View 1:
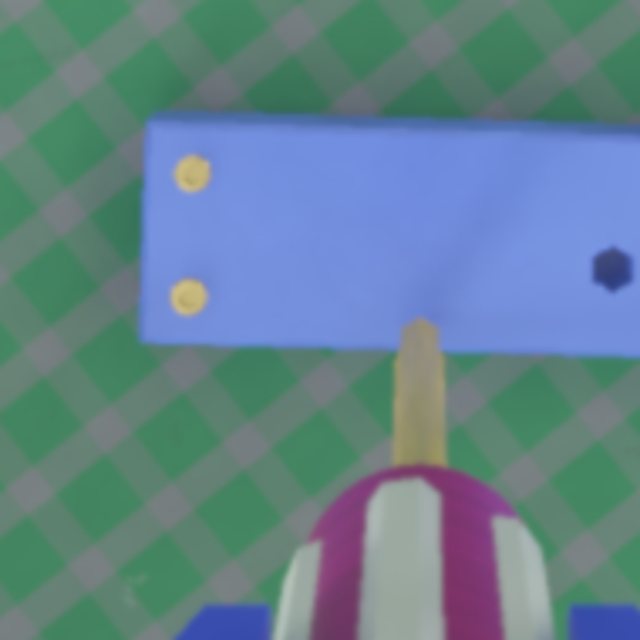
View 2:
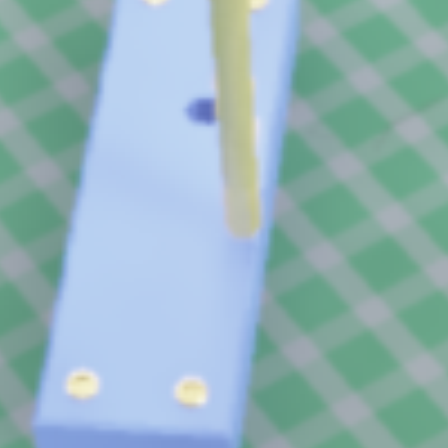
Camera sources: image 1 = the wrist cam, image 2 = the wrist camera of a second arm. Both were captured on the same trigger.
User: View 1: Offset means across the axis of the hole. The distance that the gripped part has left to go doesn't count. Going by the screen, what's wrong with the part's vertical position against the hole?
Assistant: It's low

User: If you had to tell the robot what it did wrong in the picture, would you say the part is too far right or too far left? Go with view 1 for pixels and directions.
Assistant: I'd say it's too far left.

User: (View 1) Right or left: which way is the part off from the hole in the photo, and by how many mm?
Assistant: Left, 22 mm
